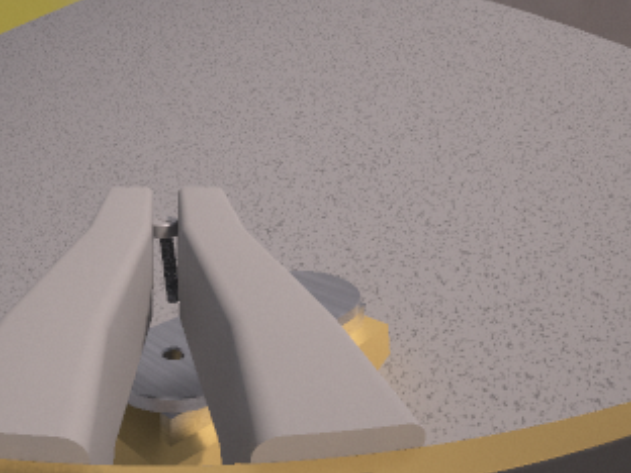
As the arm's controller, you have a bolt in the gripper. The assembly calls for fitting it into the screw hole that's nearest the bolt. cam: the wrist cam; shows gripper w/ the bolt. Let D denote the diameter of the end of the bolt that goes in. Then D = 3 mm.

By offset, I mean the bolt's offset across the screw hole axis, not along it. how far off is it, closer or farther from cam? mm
farther, 3.6 mm
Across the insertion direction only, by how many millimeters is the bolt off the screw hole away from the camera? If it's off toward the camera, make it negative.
+3.6 mm
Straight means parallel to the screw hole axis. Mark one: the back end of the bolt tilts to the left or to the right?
left
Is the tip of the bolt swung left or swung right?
It's swung right.
